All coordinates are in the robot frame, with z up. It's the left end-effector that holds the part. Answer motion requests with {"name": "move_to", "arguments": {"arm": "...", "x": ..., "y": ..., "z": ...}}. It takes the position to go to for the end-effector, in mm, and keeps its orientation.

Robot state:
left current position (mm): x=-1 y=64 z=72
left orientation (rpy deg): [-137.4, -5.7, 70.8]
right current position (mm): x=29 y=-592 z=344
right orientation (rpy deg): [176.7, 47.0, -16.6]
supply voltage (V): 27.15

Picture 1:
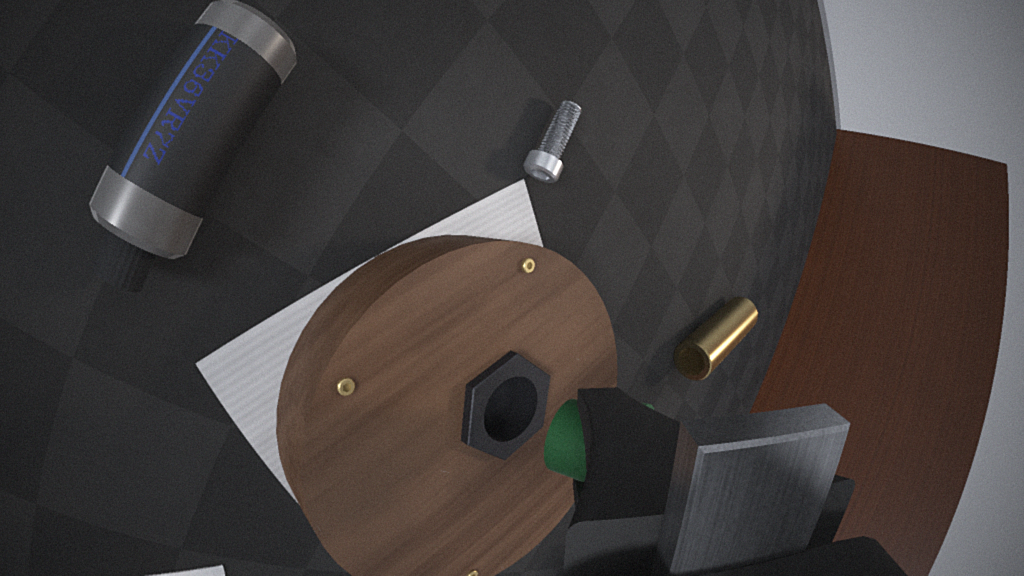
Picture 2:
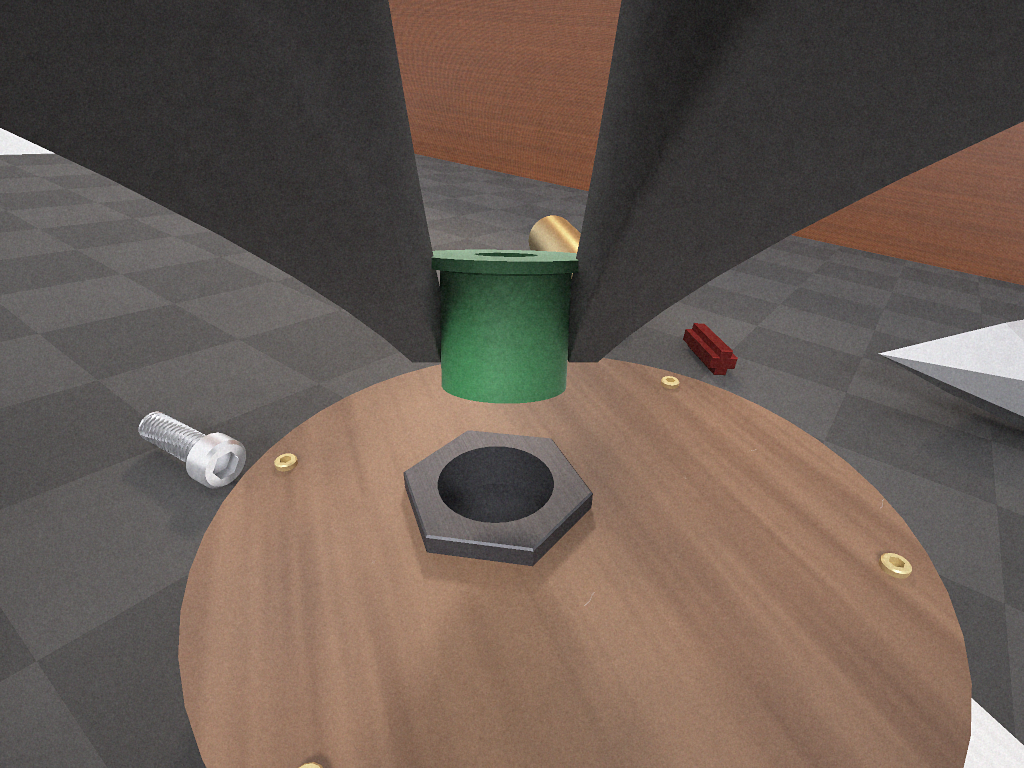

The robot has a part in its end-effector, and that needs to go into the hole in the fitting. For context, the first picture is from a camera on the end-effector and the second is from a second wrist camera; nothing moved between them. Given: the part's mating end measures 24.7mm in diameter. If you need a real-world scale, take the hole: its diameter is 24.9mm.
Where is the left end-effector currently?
x=-1 y=64 z=72
